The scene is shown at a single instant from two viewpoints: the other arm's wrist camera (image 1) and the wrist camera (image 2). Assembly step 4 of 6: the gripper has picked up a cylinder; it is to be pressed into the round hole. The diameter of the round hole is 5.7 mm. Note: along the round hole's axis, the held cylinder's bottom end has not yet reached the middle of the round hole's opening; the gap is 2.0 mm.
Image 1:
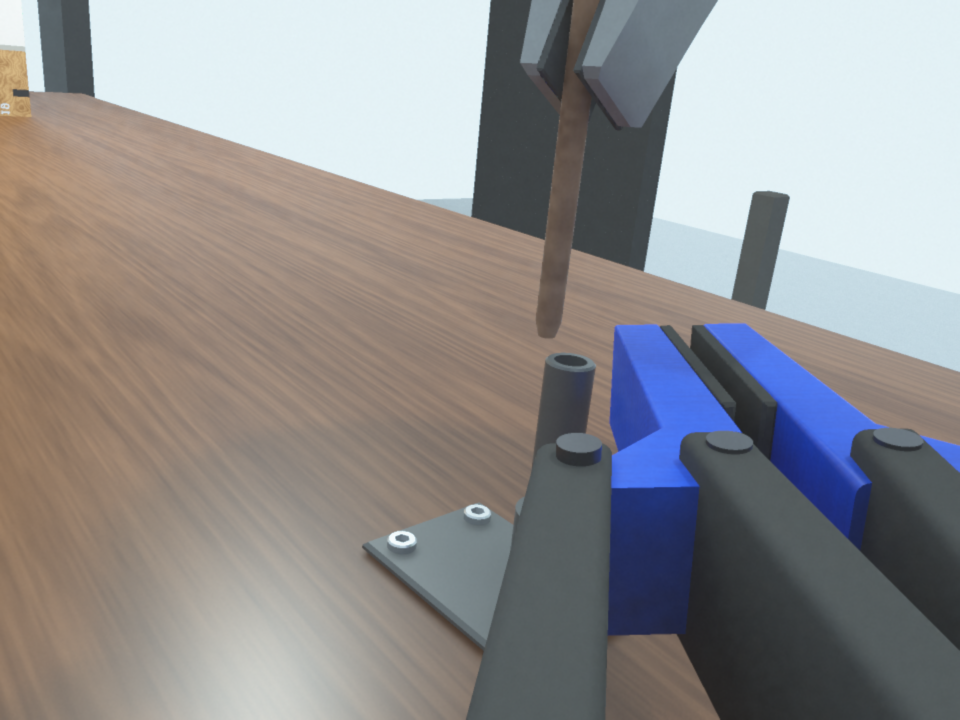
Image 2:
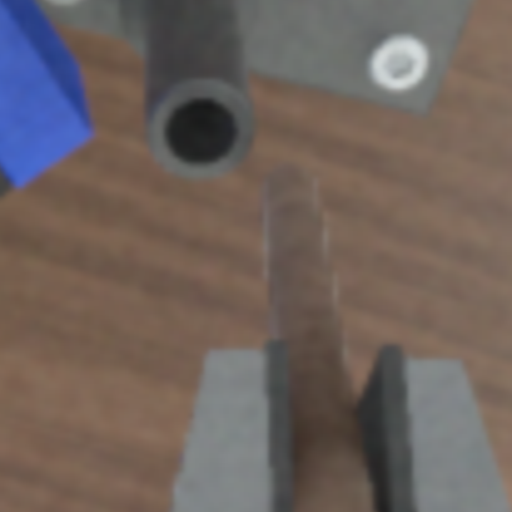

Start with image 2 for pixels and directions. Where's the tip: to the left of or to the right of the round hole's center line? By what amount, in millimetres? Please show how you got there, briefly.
Tip at [288, 181], round hole at [200, 132]
Gap along the axis ≈ 2.0 mm
Pushed straight in, it lands at [286, 170]
Its miss has a component of 79.5 px right
Scale that way ≈ 12.83 px/mm
Offset = 79.5 / 12.83 = 6.2 mm
So: Right, 6.2 mm
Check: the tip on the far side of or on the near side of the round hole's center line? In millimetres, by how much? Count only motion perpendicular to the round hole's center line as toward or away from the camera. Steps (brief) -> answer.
Image 2: tip at [288, 181], round hole at [200, 132]
Image 1: tip at [546, 335], round hole at [570, 360]
Let g be the gap along the axis, d the offset away from image 2's camera, and s the offset to the right in image 2
s ≈ 6.2 mm
In image 2 it looks 4.6 mm out along the axis: 0.39 g + 0.92 d - 0.05 s = 4.6
In image 1 it looks 3.8 mm out along the axis: 0.95 g + 0.31 d + 0.09 s = 3.8
Solving: g = 1.9 mm, d = 4.5 mm
So: Far side, 4.5 mm
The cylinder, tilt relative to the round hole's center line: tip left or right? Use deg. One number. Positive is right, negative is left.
+1
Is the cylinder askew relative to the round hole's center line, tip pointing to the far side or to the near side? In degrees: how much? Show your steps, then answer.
If it were straight, the cylinder would be seen about 25° from end-on
It's seen about 21° from end-on
Its rear end leans 25 - 21 = 4° to the near side, so its tip points to the far side
So: Far side, 4°
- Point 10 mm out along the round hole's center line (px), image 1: [578, 304]
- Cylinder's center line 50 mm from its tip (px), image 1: [585, 31]
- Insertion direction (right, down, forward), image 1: [-0.09, 0.94, 0.34]
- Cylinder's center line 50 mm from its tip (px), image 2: [328, 495]
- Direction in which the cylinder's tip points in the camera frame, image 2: [0.10, -0.48, 0.87]
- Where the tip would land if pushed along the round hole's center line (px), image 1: [545, 346]
